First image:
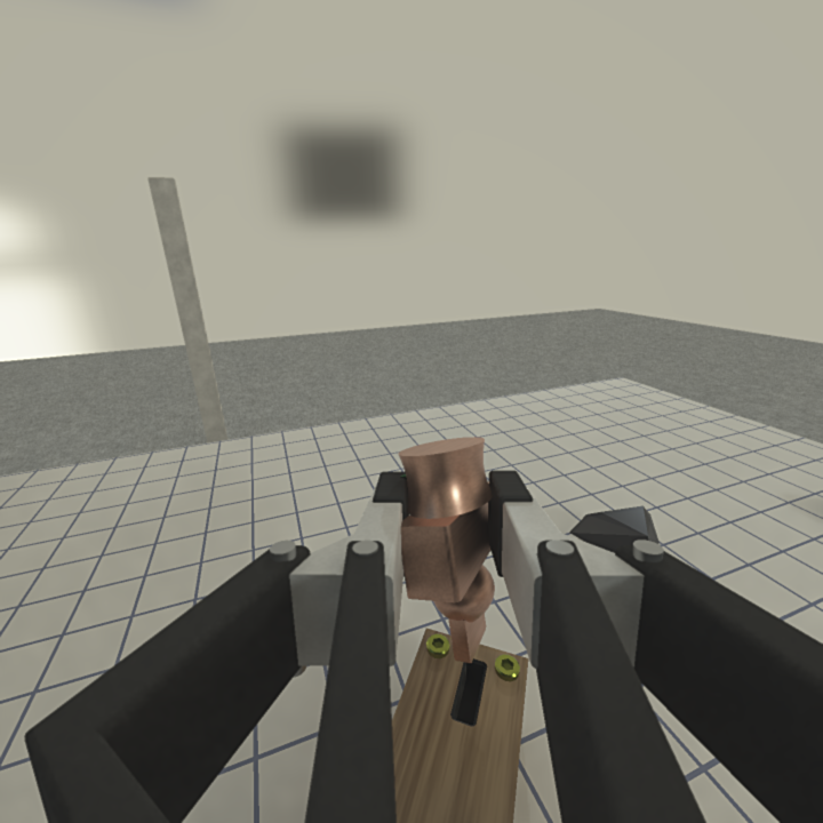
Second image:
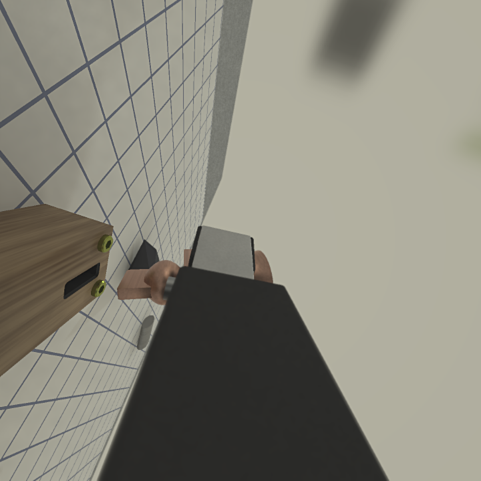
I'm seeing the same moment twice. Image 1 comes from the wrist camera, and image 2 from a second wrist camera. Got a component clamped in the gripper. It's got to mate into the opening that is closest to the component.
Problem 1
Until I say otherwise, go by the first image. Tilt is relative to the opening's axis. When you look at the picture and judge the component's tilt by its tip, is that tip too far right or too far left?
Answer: The tip is too far right.
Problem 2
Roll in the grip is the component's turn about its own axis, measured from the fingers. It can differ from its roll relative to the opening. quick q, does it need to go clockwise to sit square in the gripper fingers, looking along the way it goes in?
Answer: no
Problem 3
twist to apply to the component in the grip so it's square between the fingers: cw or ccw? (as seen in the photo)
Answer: ccw
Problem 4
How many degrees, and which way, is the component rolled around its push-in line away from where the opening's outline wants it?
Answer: 3° clockwise.
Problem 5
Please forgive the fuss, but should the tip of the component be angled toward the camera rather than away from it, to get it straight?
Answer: No
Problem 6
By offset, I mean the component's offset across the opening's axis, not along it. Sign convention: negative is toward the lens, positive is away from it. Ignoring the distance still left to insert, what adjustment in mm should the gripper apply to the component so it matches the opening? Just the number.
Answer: -3.6
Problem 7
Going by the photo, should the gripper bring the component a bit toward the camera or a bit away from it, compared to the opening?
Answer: A bit toward the camera, 3.6 mm.
